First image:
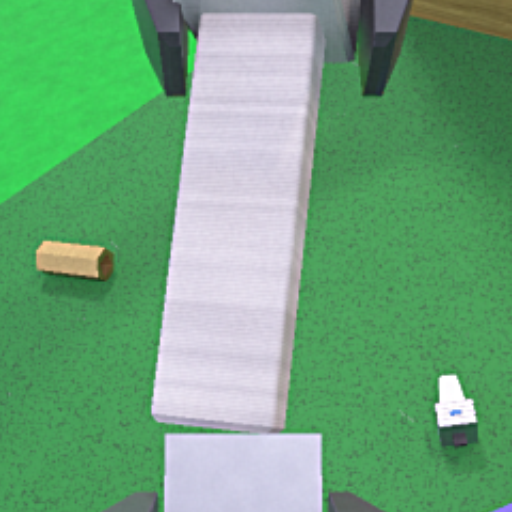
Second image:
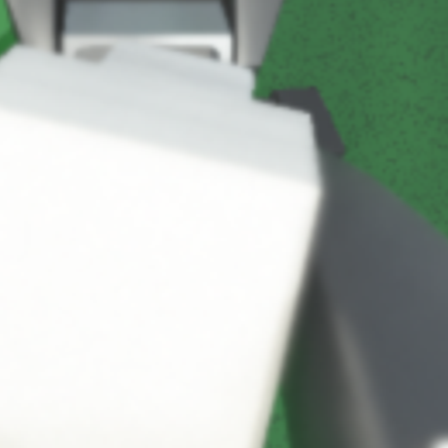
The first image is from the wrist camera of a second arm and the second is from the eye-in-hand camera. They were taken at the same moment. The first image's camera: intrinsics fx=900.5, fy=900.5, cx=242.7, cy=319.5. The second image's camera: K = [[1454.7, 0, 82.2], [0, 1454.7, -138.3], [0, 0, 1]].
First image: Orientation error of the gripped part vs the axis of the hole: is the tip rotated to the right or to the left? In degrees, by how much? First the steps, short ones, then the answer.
Tip at [217, 428]
50 mm back along its center line: [254, 109]
If it were straight, that would be at [219, 121]
The difference has a component of 34.5 px to the right
At about 6.26 px/mm, that's 34.5 / 6.26 = 5.5 mm
Its tail end leans asin(5.5 / 50) = 6° that way, so its tip points to the left
Answer: left, 6°
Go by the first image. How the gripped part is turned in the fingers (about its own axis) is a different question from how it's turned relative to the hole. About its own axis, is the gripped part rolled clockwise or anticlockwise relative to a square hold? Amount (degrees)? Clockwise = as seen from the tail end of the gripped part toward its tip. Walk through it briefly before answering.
Across its tip, its midline runs from [165, 422] to [271, 434]
Square in the fingers, that would run from [163, 422] to [272, 435]
So it's rolled about 13° clockwise
Answer: clockwise, 13°
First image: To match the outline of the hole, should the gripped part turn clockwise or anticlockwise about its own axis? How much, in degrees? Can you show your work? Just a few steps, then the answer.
Across its tip, its midline runs from [165, 422] to [271, 434]
Matched to the hole, that would run from [163, 422] to [272, 435]
So it's rolled about 12° clockwise
Answer: anticlockwise, 12°
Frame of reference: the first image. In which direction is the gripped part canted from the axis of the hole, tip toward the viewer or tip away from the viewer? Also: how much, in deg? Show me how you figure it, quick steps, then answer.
Tip at [217, 428]
50 mm back along its center line: [254, 109]
If it were straight, that would be at [219, 121]
The difference has a component of 15.7 px toward the viewer
At about 2.82 px/mm, that's 15.7 / 2.82 = 5.6 mm
Its tail end leans asin(5.6 / 50) = 6° that way, so its tip points away from the viewer
Answer: away, 6°
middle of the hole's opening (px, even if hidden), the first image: [243, 439]
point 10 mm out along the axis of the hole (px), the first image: [243, 373]
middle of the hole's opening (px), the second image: [147, 87]
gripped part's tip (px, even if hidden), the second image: [176, 91]
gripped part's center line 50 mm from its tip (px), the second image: [144, 184]
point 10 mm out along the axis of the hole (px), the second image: [149, 110]
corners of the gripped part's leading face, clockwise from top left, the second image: [122, 45], [245, 74], [231, 136], [109, 107]
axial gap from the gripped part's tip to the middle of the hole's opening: 1.6 mm
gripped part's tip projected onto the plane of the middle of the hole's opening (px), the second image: [176, 87]
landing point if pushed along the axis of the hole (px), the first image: [217, 439]
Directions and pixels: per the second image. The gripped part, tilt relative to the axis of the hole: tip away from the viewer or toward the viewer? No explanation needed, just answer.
away
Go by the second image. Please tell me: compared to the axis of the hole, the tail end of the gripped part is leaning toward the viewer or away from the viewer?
toward
